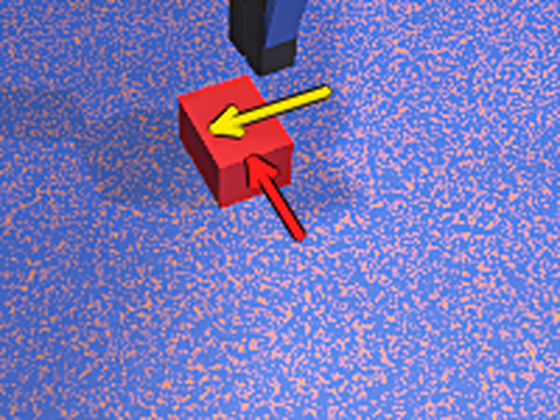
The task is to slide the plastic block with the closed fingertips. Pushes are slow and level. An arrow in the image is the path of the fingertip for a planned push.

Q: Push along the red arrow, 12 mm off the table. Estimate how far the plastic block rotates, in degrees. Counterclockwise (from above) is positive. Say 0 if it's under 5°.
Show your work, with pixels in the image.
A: The push goes from (299, 236) to (252, 160).
In the image, it goes mostly up.
The center of mass is at (234, 140). Projected to the push's height, it's at (234, 131).
The push's line passes through the center of mass.
Pushing up, through the center of mass, slides it with almost no turn.
Answer: 0
